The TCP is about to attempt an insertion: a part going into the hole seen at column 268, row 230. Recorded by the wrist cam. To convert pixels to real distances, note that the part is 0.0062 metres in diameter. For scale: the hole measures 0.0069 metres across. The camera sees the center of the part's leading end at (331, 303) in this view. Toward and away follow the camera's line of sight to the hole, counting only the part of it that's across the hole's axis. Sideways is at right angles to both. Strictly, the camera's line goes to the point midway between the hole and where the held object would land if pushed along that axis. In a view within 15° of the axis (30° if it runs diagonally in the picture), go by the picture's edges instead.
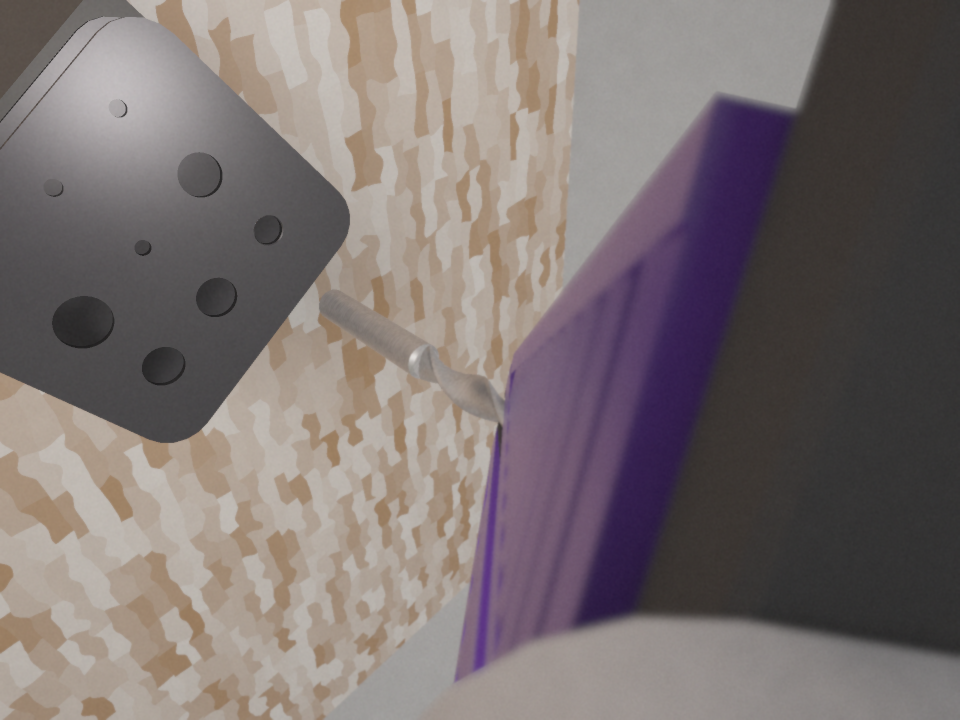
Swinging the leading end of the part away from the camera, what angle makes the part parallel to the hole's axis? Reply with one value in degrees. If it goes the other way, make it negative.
0.0

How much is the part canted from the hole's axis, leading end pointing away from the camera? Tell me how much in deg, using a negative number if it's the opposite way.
0.0

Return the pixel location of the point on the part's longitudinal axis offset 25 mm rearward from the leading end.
(397, 344)

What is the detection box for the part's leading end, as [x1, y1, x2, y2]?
[320, 291, 342, 315]

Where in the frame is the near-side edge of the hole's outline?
(256, 223)

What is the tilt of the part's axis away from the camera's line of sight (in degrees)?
32.7

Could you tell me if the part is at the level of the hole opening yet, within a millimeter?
no

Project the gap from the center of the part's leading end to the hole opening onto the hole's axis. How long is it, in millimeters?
36.4 mm

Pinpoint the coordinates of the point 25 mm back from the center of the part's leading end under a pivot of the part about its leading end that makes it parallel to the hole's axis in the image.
(397, 344)

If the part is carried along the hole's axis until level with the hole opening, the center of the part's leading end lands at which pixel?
(260, 258)

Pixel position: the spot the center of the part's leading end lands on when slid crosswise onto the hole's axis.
(341, 270)
